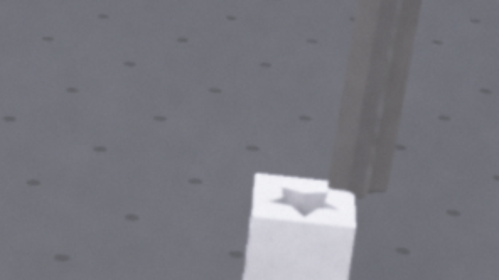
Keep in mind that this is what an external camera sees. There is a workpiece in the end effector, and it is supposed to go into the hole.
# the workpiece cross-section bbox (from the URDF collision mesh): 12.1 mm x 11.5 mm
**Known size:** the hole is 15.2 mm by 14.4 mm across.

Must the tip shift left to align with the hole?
yes
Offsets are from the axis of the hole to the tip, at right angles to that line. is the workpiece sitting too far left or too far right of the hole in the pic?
too far right
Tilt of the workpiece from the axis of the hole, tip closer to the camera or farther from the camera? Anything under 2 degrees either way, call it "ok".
ok
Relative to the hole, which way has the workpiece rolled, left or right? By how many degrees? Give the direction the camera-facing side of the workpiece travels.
right, 12 degrees
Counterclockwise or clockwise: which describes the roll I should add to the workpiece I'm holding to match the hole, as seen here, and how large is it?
Clockwise, 12°.
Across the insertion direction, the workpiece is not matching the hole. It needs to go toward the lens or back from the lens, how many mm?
Back from the lens, 6.4 mm.
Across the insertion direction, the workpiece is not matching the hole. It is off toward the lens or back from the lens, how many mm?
Toward the lens, 6.4 mm.
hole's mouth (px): [304, 199]
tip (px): [354, 187]
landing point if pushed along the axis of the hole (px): [349, 219]
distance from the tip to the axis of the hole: 11.4 mm
